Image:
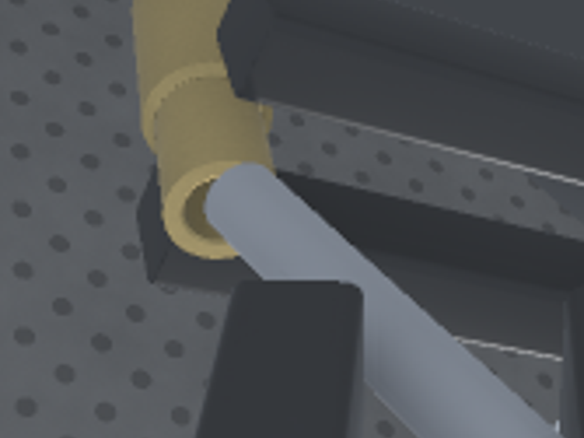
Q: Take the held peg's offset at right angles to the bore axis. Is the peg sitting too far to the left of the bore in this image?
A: No
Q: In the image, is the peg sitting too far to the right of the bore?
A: Yes
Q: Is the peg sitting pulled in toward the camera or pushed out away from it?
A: Pulled in toward the camera, 5.1 mm.
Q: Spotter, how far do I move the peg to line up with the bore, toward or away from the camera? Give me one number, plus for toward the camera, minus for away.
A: -5.1 mm
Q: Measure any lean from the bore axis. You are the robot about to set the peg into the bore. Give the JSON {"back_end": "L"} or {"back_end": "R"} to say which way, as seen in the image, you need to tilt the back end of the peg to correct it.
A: {"back_end": "L"}
